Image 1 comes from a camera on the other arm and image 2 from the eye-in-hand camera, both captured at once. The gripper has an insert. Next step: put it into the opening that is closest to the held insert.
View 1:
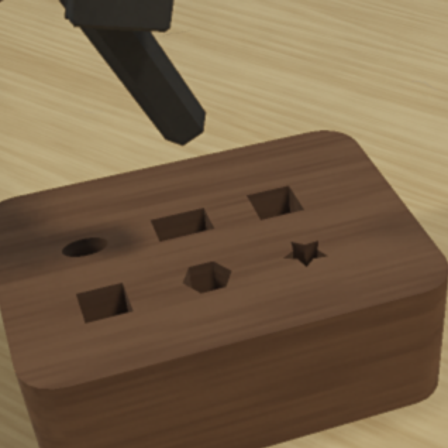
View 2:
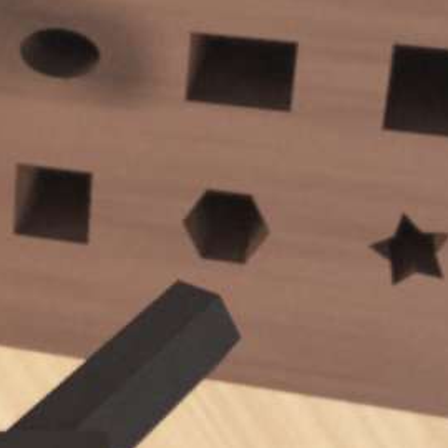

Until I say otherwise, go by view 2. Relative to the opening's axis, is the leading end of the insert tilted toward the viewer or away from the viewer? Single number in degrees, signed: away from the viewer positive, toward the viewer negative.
-14

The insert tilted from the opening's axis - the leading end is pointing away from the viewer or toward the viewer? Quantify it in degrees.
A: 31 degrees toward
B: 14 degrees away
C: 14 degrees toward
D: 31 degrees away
C

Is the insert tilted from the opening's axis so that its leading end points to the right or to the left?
Right

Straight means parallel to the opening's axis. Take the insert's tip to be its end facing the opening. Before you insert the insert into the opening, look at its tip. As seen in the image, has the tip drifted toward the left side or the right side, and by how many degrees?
The right side, 23 degrees

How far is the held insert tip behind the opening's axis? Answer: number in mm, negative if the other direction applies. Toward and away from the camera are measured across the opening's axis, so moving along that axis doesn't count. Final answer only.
-5.2

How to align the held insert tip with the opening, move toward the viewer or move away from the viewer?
Away

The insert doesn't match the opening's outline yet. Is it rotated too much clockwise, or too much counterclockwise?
It's rotated too much counterclockwise.
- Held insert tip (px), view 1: [186, 127]
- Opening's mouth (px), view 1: [207, 277]
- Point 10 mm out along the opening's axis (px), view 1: [203, 248]
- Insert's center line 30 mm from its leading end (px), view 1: [127, 46]
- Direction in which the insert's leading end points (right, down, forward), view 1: [0.36, 0.41, 0.84]
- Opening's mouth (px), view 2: [225, 227]
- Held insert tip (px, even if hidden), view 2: [201, 319]
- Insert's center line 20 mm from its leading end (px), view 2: [113, 402]
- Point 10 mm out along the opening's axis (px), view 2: [220, 251]
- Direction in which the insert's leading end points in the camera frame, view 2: [0.64, -0.38, 0.67]
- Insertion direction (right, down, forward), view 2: [0.26, -0.28, 0.92]
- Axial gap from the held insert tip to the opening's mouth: 44.5 mm
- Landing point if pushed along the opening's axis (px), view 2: [230, 198]
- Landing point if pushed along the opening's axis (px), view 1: [203, 266]
